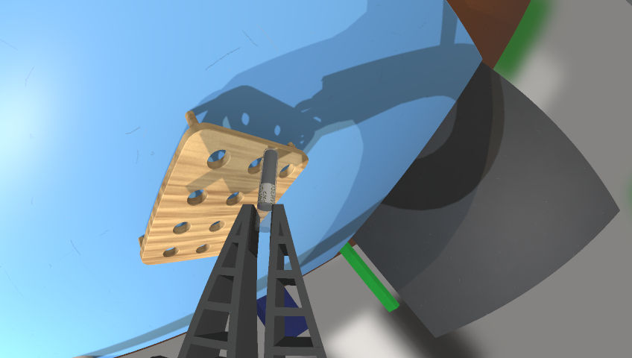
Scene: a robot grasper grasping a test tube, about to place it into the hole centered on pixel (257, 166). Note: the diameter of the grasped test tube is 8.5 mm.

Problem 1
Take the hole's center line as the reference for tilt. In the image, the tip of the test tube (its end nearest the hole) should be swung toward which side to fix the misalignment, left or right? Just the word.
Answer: left

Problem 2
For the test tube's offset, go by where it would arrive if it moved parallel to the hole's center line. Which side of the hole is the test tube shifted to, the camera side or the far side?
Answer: The camera side, 9.4 mm.

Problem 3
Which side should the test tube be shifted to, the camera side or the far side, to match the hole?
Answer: The far side, 9.4 mm.

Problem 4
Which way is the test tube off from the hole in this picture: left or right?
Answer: right
